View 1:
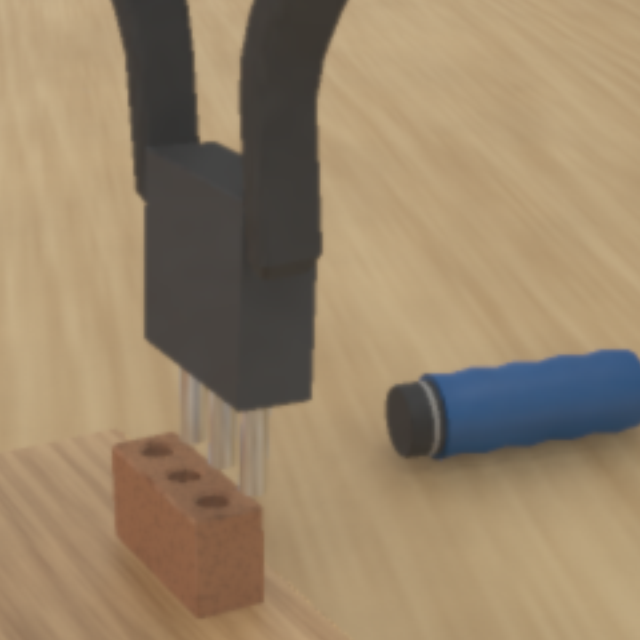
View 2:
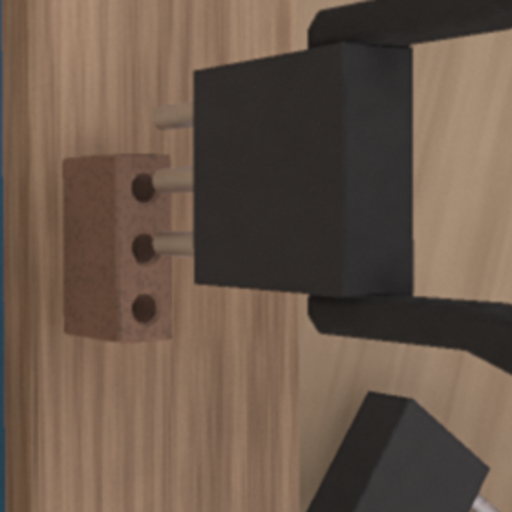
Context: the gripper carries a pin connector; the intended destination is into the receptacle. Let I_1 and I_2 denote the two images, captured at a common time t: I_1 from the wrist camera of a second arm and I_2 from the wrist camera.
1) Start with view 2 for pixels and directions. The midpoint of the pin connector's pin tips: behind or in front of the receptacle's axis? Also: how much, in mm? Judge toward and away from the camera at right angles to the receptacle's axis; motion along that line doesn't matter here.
in front, 1 mm
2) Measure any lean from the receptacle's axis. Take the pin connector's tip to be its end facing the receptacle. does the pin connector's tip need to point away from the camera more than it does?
no
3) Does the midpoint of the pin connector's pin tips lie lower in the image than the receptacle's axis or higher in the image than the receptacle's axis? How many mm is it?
higher, 9 mm
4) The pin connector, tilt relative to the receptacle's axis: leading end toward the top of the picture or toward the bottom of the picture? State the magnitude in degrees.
0 degrees
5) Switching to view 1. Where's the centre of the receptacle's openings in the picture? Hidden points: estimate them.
(184, 473)
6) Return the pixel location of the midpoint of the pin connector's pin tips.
(222, 463)
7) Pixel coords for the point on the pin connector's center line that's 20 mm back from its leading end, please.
(225, 298)
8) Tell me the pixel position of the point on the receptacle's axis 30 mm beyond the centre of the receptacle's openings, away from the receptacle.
(176, 234)
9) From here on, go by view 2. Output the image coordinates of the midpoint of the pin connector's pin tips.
(163, 180)
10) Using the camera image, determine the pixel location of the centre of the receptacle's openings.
(146, 248)
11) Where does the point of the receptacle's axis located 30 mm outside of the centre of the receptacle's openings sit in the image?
(325, 255)
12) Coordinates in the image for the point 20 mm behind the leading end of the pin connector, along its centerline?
(274, 175)
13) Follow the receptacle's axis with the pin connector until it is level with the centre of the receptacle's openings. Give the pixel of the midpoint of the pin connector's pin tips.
(140, 181)
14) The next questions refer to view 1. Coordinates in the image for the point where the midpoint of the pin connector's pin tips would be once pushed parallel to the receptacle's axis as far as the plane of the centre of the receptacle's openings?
(222, 499)
